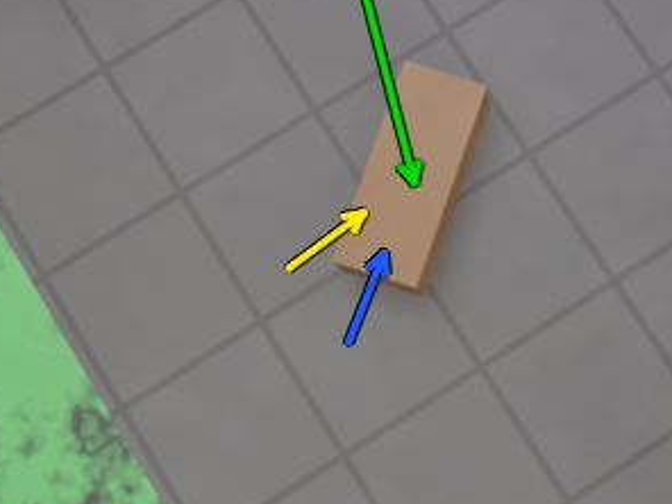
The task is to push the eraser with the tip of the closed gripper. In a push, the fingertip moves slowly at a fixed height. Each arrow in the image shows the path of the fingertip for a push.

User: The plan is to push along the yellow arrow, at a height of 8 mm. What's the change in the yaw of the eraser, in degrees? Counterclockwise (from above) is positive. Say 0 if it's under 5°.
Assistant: 14
